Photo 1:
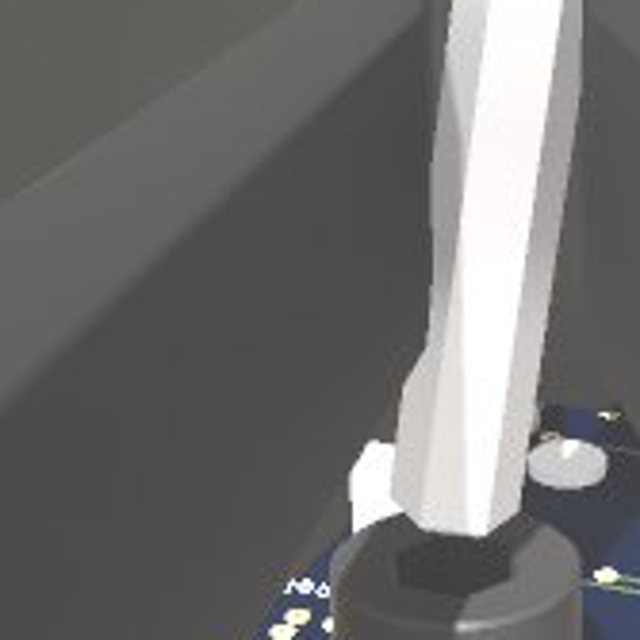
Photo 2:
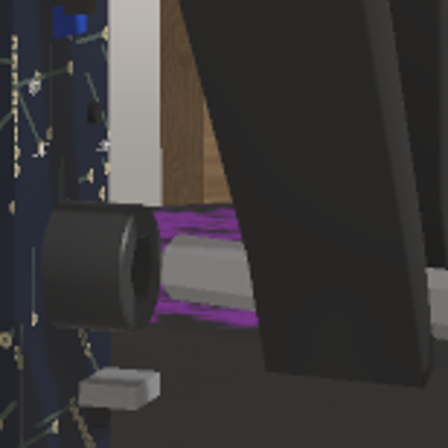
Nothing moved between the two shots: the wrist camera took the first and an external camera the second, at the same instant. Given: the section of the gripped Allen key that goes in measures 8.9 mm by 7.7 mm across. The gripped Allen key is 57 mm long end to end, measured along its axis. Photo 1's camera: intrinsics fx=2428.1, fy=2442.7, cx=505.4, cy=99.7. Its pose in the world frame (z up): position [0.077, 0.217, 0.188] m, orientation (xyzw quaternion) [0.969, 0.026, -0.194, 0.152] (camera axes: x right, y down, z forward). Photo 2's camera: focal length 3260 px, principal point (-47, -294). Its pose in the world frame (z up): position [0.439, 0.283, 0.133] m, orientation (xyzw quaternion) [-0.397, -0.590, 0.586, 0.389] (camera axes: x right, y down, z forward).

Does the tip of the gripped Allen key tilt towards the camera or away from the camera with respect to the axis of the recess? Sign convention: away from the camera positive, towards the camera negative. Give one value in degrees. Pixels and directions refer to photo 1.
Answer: 1

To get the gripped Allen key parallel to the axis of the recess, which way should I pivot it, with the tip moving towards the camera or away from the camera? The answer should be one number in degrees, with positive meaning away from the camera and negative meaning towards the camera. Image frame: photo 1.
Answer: -1

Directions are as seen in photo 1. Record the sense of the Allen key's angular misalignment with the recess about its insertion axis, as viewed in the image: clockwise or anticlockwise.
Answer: anticlockwise

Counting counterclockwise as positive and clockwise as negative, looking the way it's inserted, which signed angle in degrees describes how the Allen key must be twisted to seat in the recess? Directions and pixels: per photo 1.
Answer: -23°

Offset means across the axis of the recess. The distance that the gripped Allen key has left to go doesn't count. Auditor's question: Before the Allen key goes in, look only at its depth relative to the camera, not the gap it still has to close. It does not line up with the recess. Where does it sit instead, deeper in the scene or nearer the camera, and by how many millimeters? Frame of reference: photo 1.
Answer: Nearer the camera, 0.7 mm

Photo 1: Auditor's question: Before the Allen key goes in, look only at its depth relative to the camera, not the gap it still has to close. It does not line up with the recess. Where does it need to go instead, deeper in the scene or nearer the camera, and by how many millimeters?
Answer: Deeper in the scene, 0.7 mm

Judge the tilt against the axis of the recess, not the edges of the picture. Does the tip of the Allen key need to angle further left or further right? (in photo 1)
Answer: Further right

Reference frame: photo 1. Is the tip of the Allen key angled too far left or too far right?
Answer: Too far left
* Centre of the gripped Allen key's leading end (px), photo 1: (452, 510)
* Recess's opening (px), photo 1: (455, 561)
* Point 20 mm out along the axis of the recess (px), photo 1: (450, 291)
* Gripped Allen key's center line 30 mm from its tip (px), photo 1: (510, 96)
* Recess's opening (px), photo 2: (142, 268)
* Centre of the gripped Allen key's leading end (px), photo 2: (171, 265)
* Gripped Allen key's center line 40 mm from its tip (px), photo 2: (445, 304)
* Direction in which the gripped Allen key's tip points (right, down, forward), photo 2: [-0.86, -0.04, 0.50]
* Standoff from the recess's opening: 4.3 mm
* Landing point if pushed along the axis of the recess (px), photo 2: (142, 263)
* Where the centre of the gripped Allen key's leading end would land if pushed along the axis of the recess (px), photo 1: (453, 566)

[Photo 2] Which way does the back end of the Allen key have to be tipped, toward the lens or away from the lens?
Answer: Away from the lens
